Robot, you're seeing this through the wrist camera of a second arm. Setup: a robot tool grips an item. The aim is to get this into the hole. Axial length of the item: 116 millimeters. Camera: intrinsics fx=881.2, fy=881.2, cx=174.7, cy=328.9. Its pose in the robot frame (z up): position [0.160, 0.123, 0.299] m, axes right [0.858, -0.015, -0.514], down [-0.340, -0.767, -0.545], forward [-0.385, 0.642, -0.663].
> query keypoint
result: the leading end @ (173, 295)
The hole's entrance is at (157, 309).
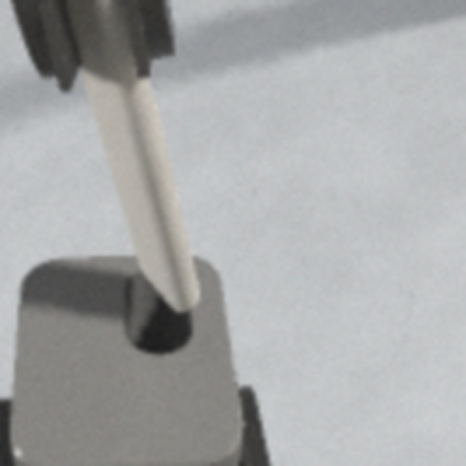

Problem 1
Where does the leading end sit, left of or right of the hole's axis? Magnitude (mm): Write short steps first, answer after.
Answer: Leading end at (173, 295), hole at (157, 309)
Gap along the axis ≈ 2.6 mm
Pushed straight in, it lands at (173, 306)
Its miss has a component of 16.0 px right
Scale that way ≈ 6.5 px/mm
Offset = 16.0 / 6.5 = 2.5 mm
Answer: Right, 2.5 mm
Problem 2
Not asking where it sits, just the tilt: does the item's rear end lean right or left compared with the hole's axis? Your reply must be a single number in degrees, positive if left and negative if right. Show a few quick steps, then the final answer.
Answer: Leading end at (173, 295)
30 mm back along its center line: (136, 155)
If it were straight, that would be at (176, 130)
The difference has a component of 39.9 px left
At about 7.99 px/mm, that's 39.9 / 7.99 = 5.0 mm
Its rear end leans asin(5.0 / 30) = 10° that way, so its leading end points right
Answer: 10
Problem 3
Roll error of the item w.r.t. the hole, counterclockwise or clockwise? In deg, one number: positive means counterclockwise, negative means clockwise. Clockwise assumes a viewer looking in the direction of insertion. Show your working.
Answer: Across its leading end, its midline runs from (166, 299) to (180, 290)
Matched to the hole, that would run from (165, 296) to (182, 293)
So it's rolled about 30° counterclockwise
Answer: 30
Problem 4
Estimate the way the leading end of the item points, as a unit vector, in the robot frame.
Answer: [-0.37, 0.11, -0.92]
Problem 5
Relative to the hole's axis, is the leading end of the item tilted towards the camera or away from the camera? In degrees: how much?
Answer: Away, 8°
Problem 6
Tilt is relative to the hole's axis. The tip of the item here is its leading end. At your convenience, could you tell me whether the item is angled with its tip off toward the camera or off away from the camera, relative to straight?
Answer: Away
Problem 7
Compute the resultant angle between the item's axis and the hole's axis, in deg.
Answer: 13°
